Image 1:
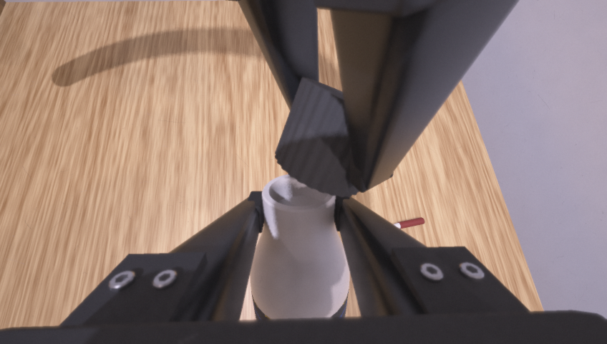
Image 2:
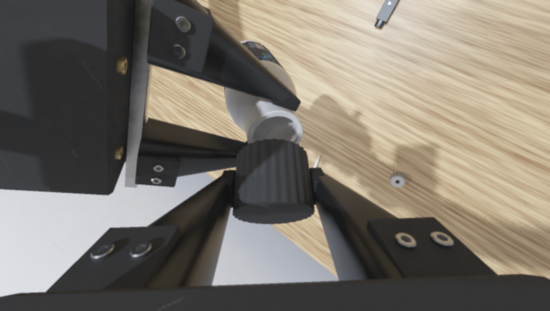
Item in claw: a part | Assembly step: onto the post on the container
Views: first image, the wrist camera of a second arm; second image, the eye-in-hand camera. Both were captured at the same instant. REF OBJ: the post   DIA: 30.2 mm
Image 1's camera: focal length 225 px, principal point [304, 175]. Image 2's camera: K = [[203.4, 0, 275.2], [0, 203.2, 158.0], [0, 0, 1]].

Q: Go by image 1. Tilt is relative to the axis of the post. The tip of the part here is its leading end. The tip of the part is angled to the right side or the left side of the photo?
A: It is angled to the left side.
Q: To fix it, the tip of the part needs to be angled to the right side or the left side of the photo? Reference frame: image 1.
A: It needs to be angled to the right side.
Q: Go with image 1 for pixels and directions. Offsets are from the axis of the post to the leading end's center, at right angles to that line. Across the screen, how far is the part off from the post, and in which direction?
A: 7.7 mm to the right
